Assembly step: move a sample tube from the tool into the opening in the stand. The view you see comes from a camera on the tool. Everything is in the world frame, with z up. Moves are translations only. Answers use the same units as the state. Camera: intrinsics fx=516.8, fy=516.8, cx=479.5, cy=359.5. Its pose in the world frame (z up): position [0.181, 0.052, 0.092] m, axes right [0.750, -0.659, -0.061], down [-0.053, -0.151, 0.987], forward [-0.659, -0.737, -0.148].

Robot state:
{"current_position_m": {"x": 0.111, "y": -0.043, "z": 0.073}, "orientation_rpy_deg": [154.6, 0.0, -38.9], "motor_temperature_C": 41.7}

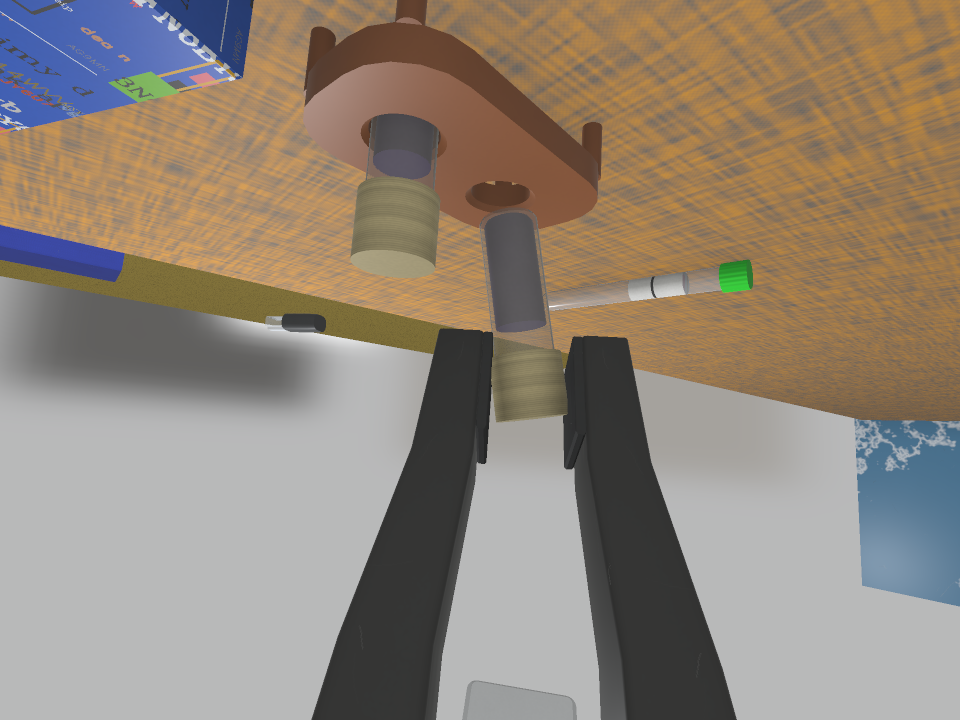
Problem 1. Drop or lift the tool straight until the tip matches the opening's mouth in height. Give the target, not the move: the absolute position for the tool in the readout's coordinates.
{"x": 0.111, "y": -0.043, "z": 0.066}

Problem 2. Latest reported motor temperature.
41.7 C
